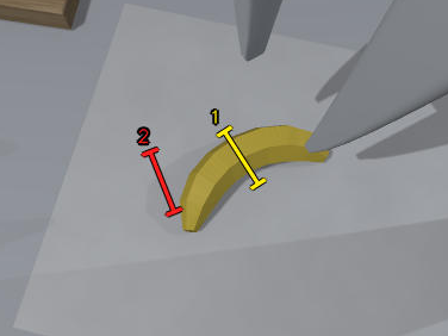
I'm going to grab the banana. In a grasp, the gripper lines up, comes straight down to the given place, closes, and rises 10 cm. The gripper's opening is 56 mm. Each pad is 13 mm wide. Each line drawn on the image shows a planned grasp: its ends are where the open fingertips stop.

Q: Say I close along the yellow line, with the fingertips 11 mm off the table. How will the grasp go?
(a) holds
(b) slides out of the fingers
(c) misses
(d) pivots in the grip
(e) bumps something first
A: a
